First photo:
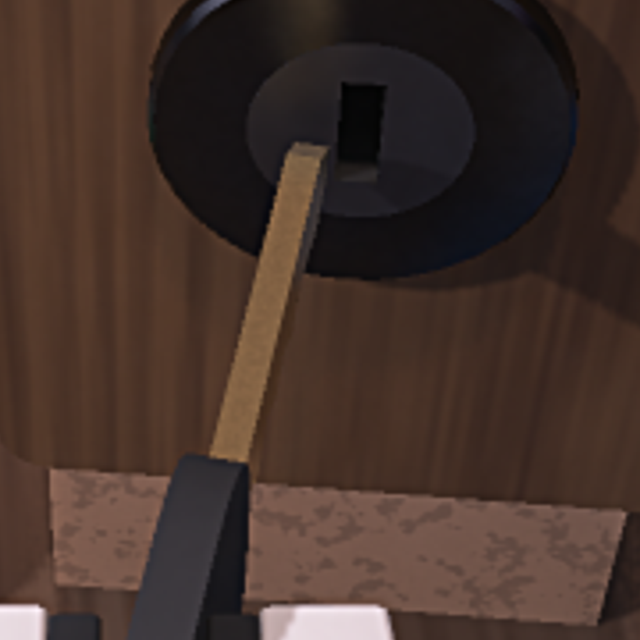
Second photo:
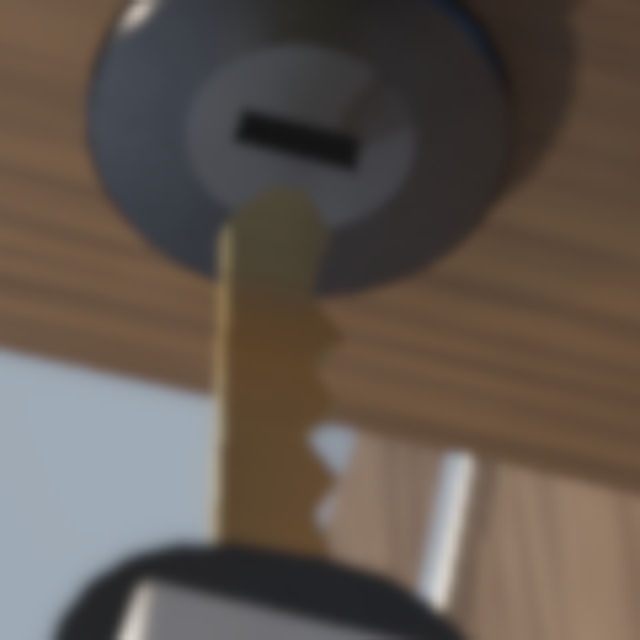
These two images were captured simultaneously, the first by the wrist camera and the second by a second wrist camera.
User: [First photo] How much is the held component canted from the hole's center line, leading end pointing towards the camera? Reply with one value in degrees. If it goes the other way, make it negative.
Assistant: 3

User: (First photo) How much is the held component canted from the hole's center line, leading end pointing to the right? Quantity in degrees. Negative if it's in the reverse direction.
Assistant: 7
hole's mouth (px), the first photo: (359, 133)
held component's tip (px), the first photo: (311, 157)
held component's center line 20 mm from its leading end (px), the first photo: (239, 448)
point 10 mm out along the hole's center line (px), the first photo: (350, 265)
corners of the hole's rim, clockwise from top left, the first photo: (342, 81), (387, 84), (376, 182), (333, 179)
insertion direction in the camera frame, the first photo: [0.10, -0.84, 0.54]
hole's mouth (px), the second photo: (300, 140)
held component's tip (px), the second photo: (286, 199)
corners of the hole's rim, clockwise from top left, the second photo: (242, 106), (368, 138), (356, 172), (231, 141)
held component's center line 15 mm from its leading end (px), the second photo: (281, 412)
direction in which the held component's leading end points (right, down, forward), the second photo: [-0.03, -0.75, 0.66]
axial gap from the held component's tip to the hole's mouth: 2 mm
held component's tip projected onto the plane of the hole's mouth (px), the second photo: (287, 175)
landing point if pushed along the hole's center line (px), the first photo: (313, 130)

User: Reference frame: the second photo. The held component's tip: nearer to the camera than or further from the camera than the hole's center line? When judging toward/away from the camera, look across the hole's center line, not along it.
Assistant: further

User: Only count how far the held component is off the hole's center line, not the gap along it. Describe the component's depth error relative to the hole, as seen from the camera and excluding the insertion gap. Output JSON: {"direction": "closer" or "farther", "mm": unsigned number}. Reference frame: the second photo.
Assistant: {"direction": "farther", "mm": 2}
